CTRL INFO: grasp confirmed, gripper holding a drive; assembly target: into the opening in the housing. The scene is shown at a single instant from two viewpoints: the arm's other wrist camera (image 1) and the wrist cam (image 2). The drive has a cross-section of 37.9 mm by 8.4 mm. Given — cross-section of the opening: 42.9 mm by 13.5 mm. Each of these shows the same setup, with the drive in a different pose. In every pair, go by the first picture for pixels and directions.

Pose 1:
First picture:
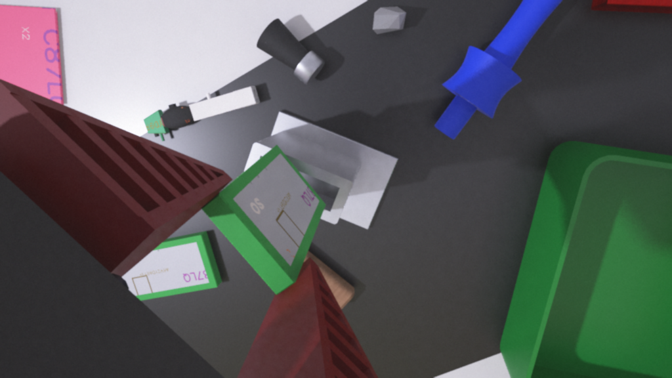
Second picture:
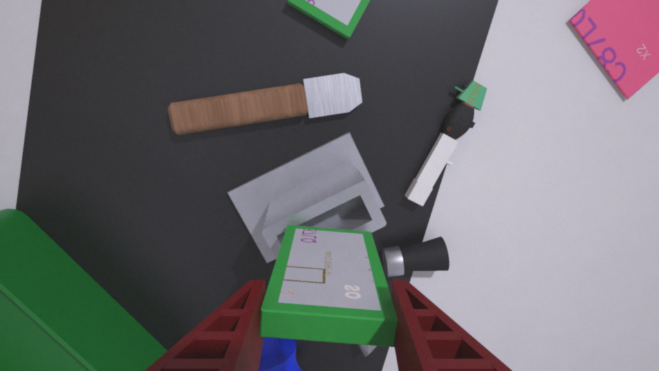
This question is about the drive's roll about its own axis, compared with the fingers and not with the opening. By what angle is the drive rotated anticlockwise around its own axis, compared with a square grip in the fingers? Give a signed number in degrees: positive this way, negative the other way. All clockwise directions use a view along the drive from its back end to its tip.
-5

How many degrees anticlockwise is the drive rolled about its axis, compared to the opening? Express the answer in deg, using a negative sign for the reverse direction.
-31

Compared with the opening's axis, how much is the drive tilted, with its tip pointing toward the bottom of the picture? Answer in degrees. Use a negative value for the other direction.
-3

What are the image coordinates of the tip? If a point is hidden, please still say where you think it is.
[295, 179]

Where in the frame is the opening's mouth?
[295, 183]

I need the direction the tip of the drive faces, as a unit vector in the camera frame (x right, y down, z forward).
[0.10, -0.28, 0.95]

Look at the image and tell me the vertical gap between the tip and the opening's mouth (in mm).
4 mm

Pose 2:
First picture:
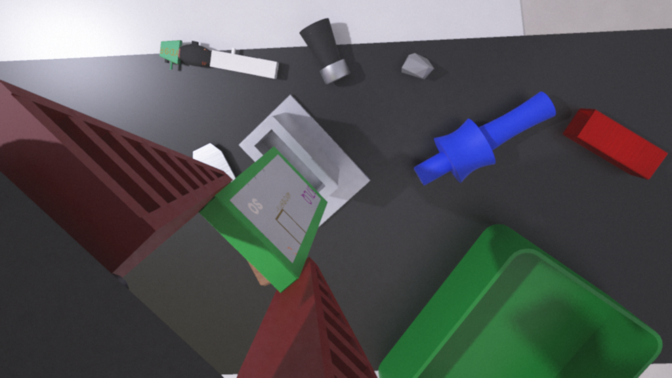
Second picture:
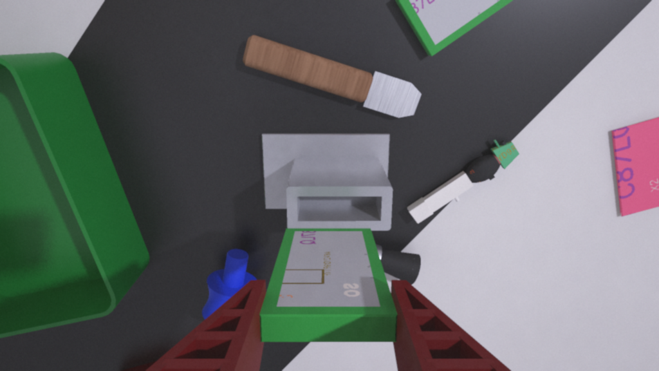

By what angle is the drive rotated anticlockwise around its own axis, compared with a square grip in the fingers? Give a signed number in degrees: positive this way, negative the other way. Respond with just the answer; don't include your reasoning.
0

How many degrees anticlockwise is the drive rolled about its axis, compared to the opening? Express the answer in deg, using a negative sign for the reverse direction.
0

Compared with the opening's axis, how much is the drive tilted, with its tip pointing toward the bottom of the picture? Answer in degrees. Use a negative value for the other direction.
-5

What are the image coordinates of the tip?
[295, 179]

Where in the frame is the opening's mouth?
[290, 166]

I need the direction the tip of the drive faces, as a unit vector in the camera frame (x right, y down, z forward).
[0.10, -0.28, 0.95]

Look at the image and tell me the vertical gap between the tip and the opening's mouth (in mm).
27 mm

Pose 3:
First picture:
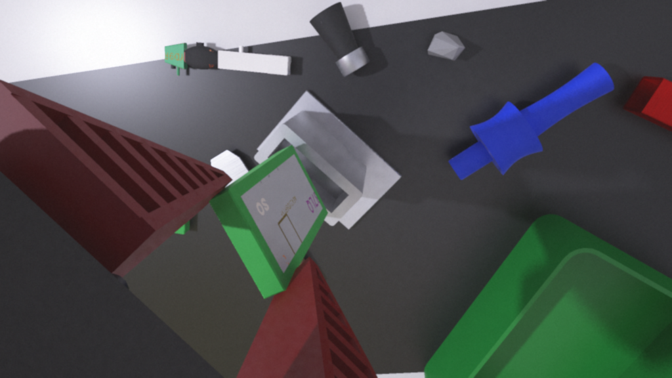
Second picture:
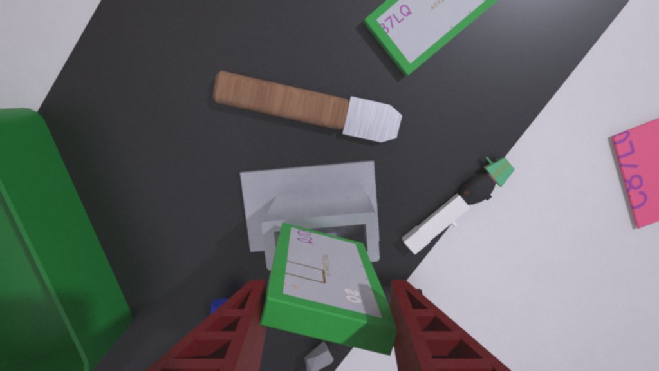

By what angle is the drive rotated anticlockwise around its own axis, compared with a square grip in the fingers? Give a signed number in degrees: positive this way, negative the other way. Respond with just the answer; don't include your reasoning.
-16

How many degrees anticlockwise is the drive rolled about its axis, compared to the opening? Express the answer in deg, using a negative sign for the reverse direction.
-21

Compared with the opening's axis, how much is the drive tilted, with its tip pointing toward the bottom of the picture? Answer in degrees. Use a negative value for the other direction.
1

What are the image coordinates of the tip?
[303, 182]

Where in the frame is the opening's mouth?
[308, 176]

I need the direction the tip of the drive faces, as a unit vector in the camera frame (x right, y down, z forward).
[0.16, -0.26, 0.95]

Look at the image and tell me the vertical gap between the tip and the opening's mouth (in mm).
6 mm

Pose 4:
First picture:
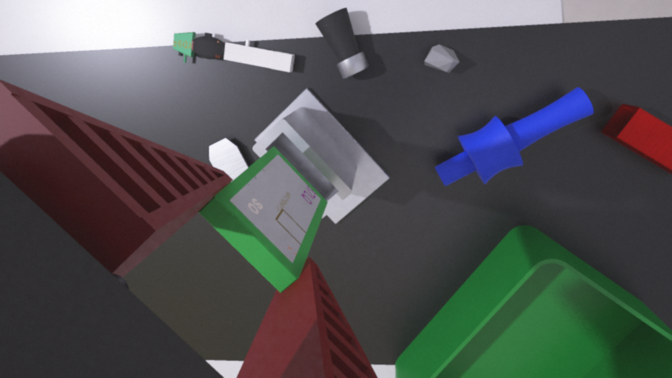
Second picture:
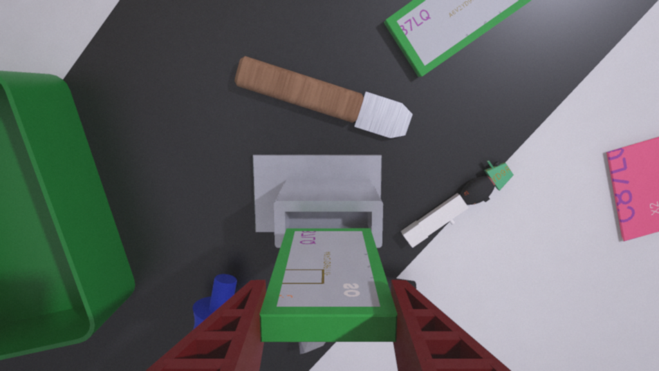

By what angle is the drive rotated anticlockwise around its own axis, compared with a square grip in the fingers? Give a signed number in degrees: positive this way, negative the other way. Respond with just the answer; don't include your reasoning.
0

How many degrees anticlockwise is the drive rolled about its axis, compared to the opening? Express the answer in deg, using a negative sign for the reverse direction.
0

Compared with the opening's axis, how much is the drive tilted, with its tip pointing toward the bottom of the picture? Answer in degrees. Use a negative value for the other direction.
0

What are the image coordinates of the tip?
[295, 179]

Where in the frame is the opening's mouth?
[302, 170]

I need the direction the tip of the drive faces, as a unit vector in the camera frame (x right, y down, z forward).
[0.10, -0.28, 0.95]

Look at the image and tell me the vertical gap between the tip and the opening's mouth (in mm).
19 mm

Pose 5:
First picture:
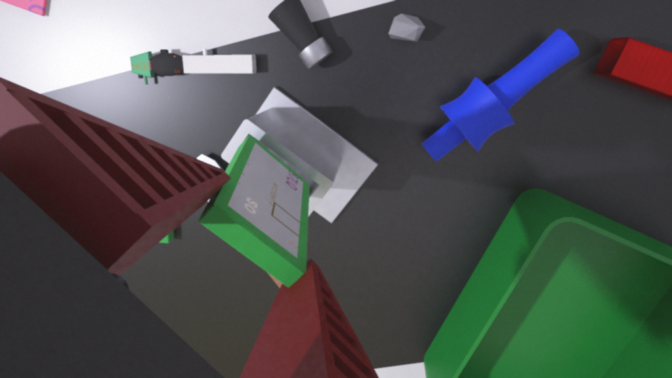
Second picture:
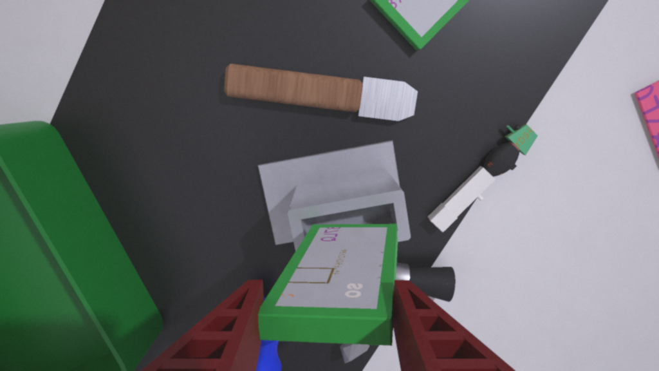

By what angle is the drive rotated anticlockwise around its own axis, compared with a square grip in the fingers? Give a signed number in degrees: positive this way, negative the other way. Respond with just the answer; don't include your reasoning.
4

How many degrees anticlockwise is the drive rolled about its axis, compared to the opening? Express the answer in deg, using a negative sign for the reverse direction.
-7

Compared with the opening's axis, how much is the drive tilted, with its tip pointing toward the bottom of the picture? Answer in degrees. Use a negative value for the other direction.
-6

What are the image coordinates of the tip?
[274, 165]

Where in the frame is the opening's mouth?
[276, 169]

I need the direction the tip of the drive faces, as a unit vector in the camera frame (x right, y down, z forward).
[-0.04, -0.38, 0.93]

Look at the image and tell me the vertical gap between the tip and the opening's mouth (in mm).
4 mm
